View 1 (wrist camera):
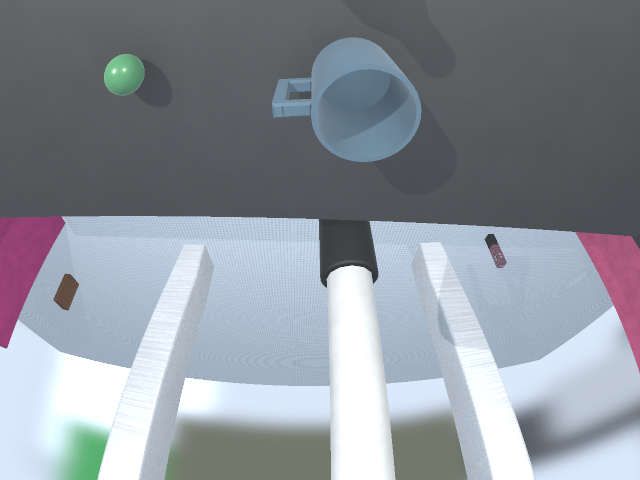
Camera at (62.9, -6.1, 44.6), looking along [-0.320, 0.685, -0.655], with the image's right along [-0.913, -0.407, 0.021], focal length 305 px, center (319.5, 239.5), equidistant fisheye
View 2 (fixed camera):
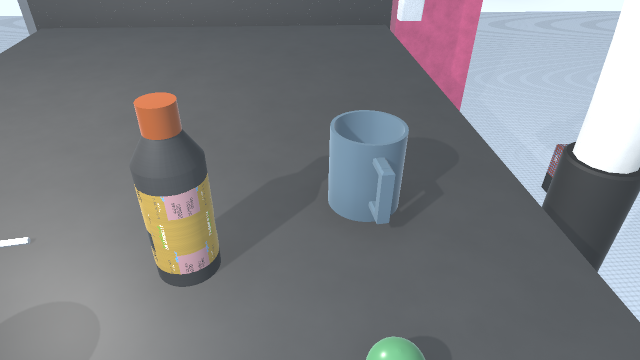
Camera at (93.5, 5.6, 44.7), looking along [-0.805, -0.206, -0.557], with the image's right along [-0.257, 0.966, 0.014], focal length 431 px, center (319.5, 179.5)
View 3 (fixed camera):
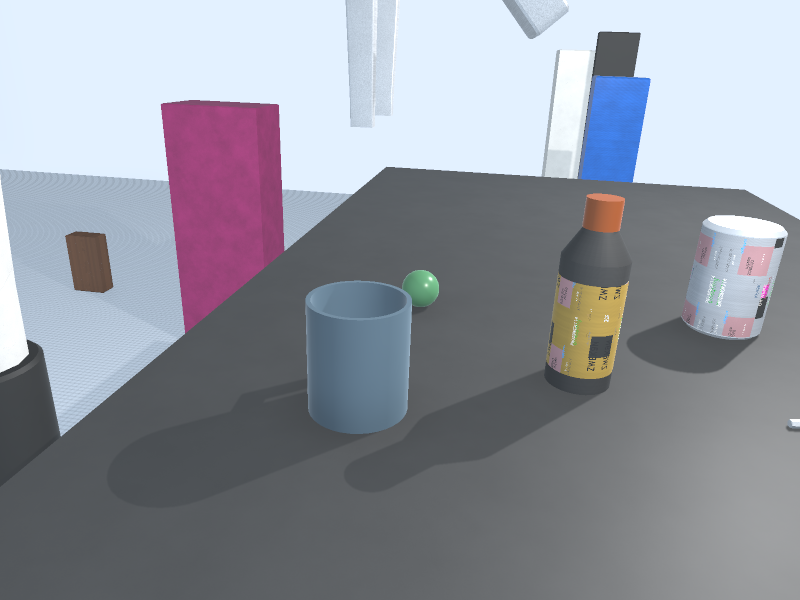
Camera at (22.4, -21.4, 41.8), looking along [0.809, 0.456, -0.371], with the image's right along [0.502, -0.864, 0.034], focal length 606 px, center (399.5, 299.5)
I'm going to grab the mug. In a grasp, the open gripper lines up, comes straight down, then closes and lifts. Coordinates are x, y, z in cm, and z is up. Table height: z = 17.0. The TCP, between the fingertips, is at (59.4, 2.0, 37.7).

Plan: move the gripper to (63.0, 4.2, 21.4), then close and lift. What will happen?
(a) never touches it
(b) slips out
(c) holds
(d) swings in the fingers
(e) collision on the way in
e

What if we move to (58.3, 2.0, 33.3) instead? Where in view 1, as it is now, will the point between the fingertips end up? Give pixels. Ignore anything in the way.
(332, 187)

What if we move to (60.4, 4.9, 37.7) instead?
(264, 289)

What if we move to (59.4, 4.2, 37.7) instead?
(292, 285)

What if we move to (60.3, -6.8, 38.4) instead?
(448, 12)

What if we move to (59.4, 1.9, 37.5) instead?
(313, 250)

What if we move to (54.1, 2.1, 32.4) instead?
(400, 203)

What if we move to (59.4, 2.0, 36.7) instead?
(312, 234)
